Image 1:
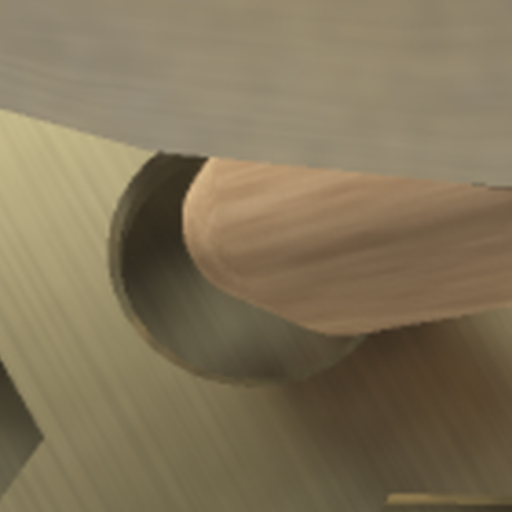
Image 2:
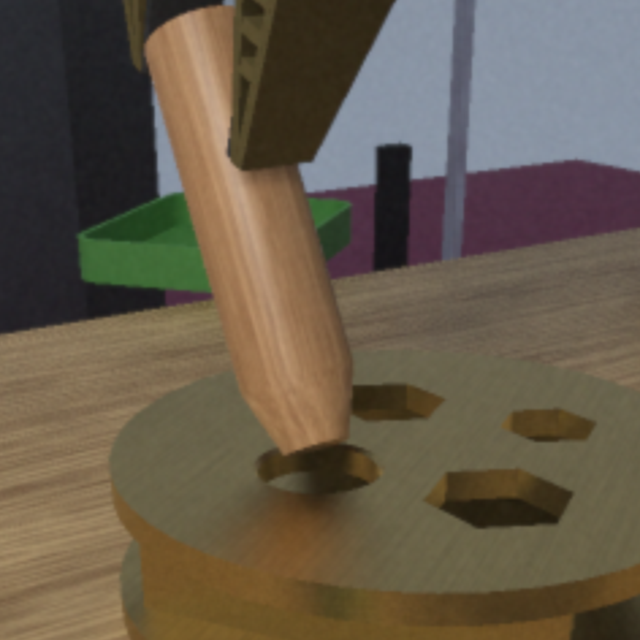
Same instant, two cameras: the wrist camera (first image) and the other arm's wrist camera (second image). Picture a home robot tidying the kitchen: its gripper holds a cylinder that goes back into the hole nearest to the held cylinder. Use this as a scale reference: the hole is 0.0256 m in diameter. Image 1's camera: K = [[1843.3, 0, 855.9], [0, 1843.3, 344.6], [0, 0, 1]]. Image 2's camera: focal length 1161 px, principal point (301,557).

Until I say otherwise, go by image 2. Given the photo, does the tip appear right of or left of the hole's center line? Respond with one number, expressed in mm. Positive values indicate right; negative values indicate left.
0

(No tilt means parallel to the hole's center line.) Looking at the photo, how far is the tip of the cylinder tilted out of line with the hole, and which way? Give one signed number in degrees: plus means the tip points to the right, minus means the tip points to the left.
16°

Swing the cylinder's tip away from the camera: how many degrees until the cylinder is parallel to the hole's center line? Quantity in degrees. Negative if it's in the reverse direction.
28

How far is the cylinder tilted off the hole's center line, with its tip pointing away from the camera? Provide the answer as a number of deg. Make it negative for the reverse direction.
-28

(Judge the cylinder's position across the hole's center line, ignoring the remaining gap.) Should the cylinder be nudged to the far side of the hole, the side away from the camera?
Yes

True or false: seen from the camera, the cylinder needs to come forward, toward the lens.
False
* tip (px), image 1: (248,228)
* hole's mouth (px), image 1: (255,252)
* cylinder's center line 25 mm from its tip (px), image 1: (403,187)
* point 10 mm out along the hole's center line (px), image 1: (256,225)
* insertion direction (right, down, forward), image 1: [-0.32, 0.21, 0.92]
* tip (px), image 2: (316,447)
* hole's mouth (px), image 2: (318,466)
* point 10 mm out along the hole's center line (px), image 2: (318,421)
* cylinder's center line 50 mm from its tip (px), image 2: (251,214)
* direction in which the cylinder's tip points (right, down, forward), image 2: [0.27, 0.96, 0.00]
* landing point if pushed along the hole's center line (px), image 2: (316,468)
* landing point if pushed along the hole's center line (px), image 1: (247,241)

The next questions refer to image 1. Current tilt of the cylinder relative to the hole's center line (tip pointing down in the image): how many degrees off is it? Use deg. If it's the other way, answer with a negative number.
-2

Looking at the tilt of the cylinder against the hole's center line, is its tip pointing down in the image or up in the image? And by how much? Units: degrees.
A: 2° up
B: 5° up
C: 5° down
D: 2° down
A
